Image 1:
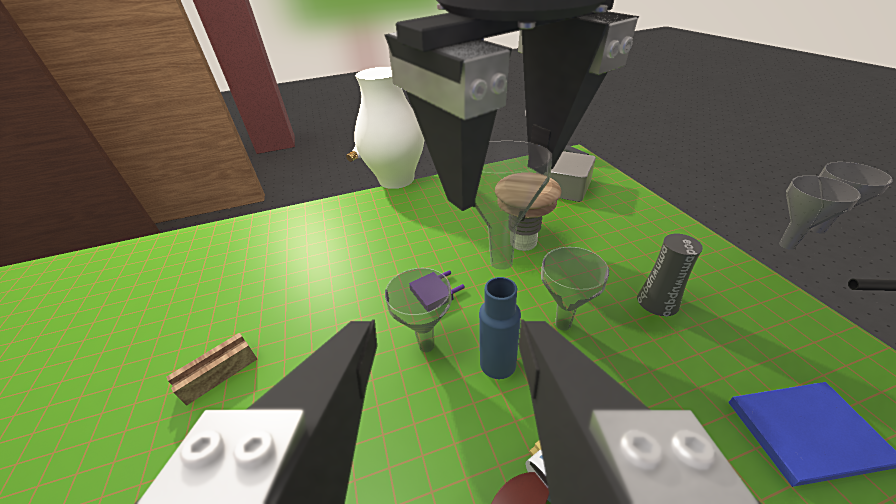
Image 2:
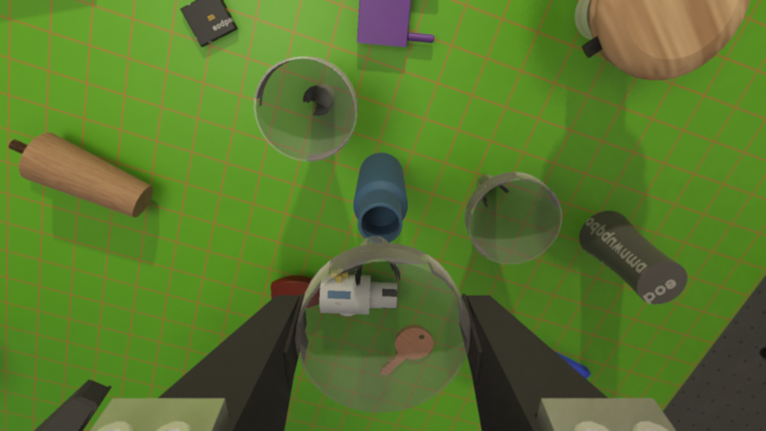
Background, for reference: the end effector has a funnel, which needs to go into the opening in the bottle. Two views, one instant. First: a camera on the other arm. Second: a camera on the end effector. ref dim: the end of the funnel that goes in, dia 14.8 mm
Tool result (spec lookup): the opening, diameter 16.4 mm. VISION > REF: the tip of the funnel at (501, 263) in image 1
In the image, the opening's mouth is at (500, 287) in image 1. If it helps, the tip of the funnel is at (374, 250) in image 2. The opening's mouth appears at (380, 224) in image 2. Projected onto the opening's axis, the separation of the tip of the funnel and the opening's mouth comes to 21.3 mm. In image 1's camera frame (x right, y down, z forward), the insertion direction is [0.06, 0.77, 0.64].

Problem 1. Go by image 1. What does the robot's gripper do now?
Tilt the funnel's tail end 6° towards the camera, pivoting on its tip. Move the funnel 2.5 mm away from the camera. Then push it straight in.
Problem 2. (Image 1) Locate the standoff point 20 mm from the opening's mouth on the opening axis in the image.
(501, 261)
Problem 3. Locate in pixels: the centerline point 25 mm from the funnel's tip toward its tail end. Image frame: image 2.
(377, 278)
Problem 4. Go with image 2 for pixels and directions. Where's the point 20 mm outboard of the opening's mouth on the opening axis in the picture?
(379, 244)
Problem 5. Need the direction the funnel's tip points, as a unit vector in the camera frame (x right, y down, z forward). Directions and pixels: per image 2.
[-0.06, -0.29, 0.96]
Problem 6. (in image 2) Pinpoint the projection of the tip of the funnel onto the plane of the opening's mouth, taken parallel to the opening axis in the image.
(375, 228)
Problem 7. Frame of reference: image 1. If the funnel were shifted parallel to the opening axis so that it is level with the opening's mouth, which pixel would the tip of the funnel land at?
(500, 290)
